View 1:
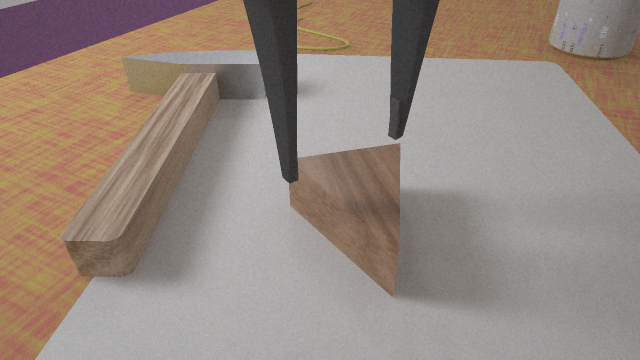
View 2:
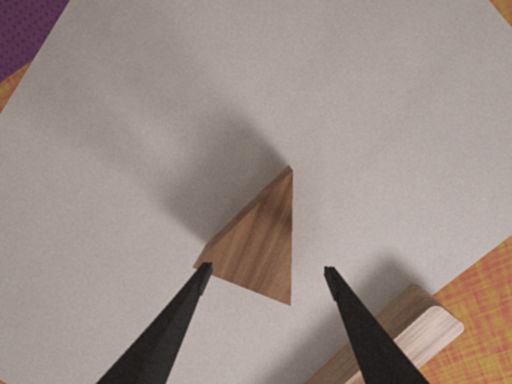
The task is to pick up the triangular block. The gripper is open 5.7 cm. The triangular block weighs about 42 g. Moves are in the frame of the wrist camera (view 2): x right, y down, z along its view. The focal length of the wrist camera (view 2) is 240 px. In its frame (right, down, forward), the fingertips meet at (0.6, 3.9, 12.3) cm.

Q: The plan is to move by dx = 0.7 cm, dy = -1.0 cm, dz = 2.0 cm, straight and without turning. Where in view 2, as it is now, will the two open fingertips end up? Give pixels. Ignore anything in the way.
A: (230, 239) and (326, 242)

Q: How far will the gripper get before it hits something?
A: About 1.3 cm

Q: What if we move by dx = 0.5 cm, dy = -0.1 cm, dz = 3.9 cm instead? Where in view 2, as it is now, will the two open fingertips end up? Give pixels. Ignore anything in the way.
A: (230, 247) and (314, 249)

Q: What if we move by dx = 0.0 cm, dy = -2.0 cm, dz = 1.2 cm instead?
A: (216, 224) and (317, 227)
